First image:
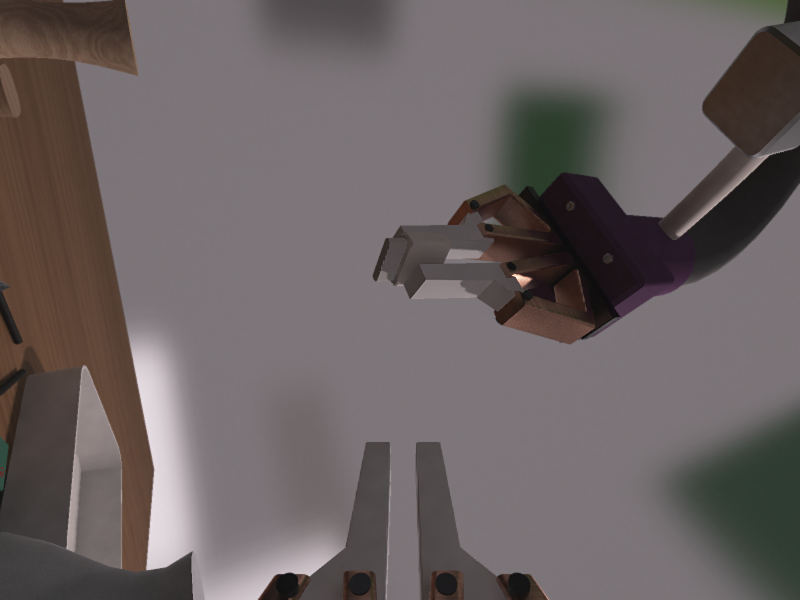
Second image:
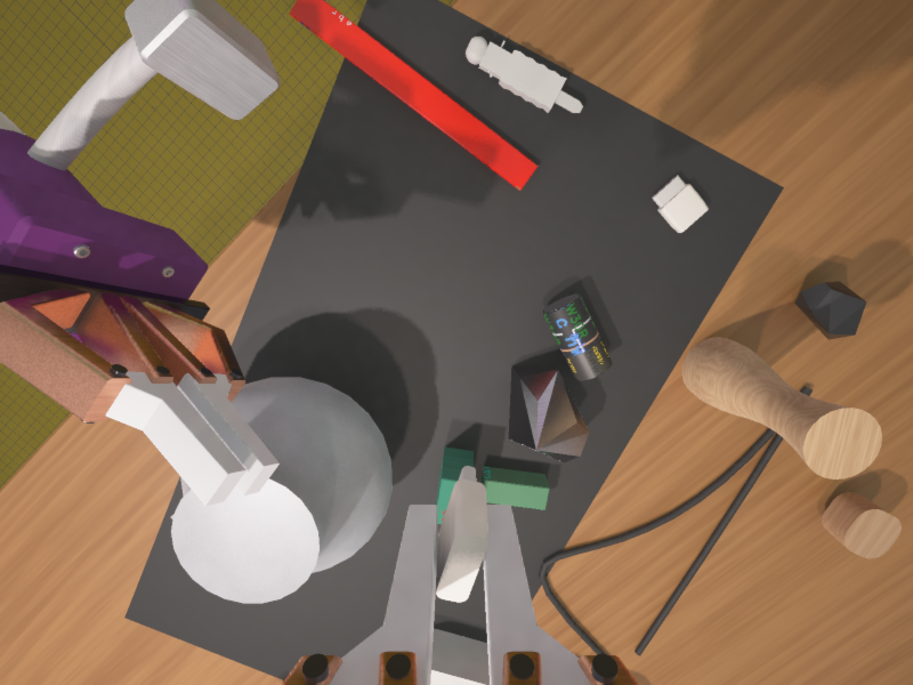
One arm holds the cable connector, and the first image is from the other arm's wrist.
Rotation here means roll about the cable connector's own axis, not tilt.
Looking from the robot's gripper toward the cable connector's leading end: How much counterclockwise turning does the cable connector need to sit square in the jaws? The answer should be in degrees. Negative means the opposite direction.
15
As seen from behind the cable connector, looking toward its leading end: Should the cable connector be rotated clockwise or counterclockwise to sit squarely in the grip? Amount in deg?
Counterclockwise, 15°
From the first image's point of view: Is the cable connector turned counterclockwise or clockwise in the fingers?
Counterclockwise
